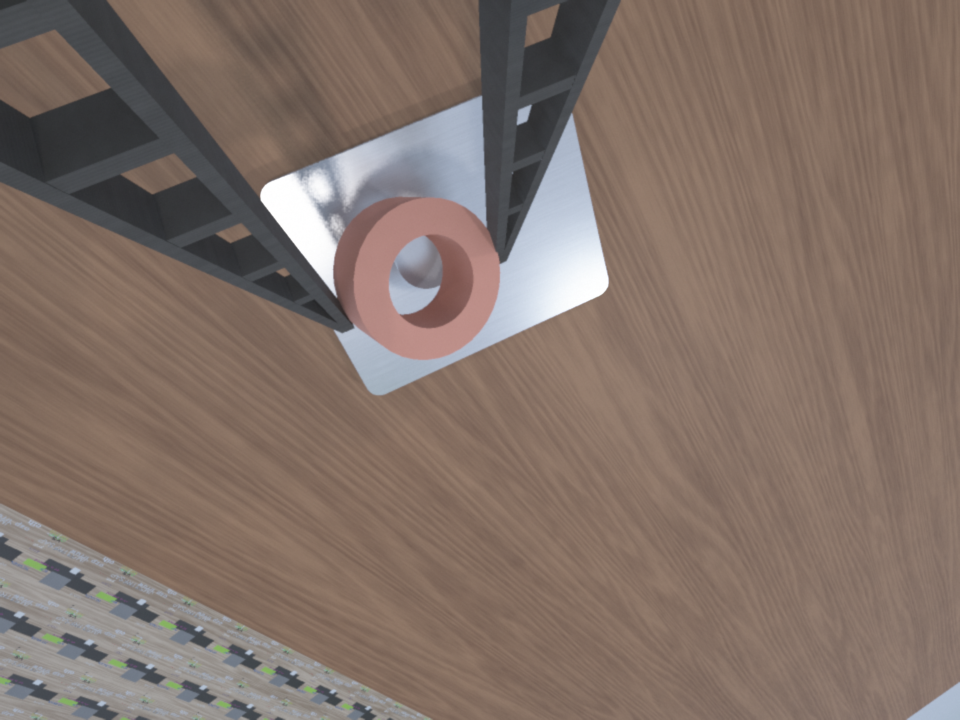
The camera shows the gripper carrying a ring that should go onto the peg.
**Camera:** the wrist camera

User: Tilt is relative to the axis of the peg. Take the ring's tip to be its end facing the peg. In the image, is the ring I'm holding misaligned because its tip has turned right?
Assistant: No
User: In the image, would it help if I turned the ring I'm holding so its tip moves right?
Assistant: Yes
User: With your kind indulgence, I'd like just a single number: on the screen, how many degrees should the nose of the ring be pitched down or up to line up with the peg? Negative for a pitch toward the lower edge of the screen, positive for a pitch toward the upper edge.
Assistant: +5°
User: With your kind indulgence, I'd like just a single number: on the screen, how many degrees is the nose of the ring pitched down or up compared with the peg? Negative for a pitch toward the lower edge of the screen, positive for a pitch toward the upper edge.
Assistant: -5°
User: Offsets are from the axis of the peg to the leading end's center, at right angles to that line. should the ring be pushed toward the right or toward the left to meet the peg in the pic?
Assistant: toward the right
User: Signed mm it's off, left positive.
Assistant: 9.7 mm
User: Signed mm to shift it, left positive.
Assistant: -9.7 mm
